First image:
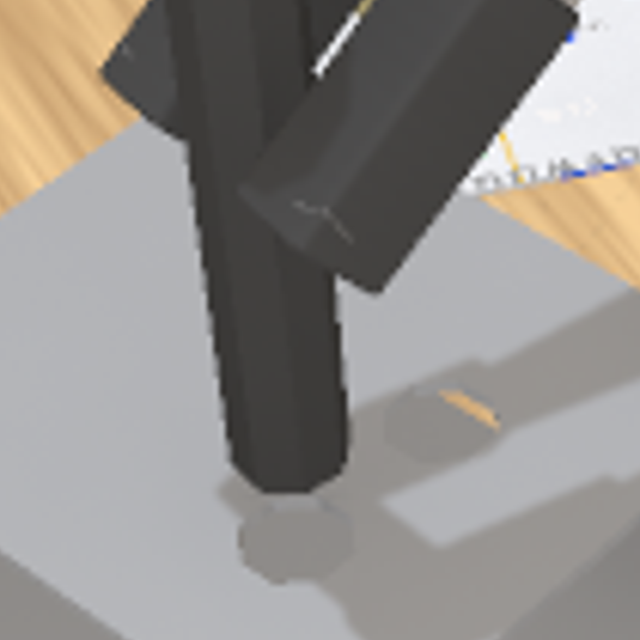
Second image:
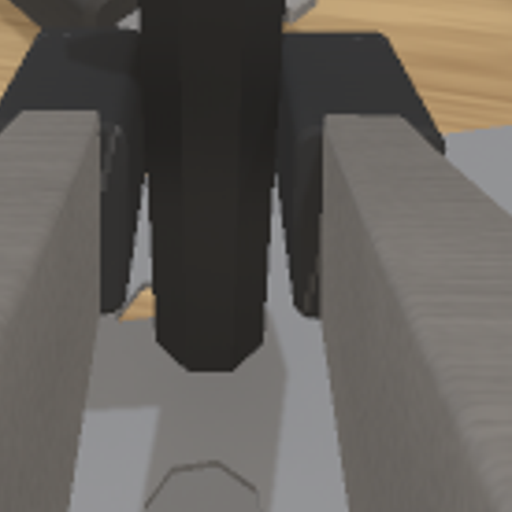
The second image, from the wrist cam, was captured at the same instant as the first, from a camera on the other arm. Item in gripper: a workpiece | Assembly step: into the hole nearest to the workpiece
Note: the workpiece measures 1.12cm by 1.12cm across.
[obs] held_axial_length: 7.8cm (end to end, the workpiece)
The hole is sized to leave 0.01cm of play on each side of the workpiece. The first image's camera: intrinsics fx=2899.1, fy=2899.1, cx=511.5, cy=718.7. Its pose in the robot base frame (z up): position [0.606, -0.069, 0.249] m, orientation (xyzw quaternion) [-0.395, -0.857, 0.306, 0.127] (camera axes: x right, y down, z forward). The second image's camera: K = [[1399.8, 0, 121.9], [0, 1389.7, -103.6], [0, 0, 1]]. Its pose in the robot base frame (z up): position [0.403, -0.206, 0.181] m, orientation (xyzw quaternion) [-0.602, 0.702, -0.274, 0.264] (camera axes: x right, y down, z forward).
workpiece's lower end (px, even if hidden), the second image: (209, 324)
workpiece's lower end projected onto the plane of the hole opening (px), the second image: (209, 352)
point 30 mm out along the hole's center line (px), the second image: (165, 174)

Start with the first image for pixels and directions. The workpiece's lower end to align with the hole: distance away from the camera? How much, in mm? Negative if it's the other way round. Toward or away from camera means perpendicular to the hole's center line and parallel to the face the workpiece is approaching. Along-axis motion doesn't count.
-5

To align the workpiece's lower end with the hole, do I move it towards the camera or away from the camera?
towards
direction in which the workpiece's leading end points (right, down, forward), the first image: [0.02, 0.63, 0.78]
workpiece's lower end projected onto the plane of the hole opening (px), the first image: (296, 501)
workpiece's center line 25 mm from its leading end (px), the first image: (268, 266)
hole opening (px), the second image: (170, 325)
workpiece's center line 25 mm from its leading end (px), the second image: (210, 194)
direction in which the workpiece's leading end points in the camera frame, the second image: [0.04, 0.70, 0.71]
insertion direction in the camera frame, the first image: [0.02, 0.63, 0.78]

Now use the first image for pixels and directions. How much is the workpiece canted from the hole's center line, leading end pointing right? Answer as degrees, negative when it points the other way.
0
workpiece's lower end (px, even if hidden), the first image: (291, 456)
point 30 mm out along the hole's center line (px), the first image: (269, 317)
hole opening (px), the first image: (296, 539)
